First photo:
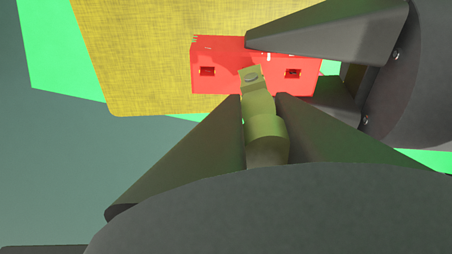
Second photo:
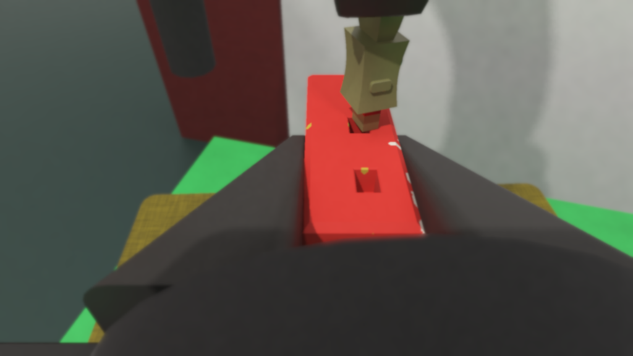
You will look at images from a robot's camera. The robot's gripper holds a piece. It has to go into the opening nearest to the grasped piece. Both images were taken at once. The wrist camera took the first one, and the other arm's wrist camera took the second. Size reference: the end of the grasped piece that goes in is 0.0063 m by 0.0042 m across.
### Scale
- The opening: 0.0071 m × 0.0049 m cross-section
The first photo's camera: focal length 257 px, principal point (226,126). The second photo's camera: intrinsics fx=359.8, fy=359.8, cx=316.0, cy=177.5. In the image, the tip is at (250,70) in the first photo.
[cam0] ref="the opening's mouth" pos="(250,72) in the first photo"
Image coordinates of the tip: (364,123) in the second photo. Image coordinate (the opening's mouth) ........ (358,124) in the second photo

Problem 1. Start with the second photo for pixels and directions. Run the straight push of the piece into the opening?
Not yet. Twist the piece 19° clockwise, as seen from its rear end. Move the piece 1.4 mm left. Then push it straight in.
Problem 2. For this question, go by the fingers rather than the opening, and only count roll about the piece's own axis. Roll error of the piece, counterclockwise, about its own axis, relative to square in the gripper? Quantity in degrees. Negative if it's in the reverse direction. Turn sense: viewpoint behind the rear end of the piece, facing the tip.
15
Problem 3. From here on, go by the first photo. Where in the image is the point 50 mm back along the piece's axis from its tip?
(264,139)
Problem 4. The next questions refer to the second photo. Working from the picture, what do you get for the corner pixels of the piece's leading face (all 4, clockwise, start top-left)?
(351,118), (366,115), (377,129), (362,132)
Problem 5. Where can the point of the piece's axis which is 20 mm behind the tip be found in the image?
(374,44)
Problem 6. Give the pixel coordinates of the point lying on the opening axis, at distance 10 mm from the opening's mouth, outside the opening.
(362,88)
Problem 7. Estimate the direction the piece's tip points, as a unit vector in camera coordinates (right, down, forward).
[-0.01, 0.73, 0.68]
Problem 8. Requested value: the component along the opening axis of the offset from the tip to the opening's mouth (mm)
0.2 mm
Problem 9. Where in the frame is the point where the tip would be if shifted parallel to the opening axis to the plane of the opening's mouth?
(364,124)
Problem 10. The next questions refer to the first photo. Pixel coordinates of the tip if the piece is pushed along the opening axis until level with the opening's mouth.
(250,69)
